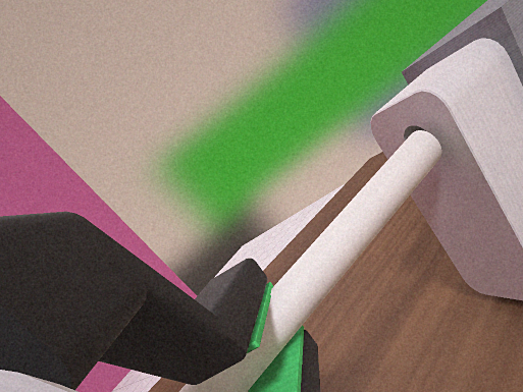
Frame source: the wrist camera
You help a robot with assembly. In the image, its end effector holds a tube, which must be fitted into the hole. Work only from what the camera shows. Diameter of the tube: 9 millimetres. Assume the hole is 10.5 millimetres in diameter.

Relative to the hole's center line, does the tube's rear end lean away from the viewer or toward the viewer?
Toward
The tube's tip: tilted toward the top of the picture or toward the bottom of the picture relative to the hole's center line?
Up
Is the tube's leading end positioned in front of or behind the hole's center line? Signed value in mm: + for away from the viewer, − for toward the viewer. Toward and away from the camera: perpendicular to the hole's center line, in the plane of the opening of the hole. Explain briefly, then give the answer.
Tip at [424, 147], hole at [420, 144]
Gap along the axis ≈ 2.3 mm
Pushed straight in, it lands at [430, 141]
Its miss has a component of 10.1 px toward the viewer
Scale that way ≈ 2.6 px/mm
Offset = 10.1 / 2.6 = 3.9 mm
Final answer: -3.9
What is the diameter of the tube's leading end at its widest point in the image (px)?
38 px
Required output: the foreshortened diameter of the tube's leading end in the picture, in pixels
28 px
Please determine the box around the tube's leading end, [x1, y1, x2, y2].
[408, 130, 441, 163]
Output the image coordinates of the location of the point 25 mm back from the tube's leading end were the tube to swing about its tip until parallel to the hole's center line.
[352, 213]
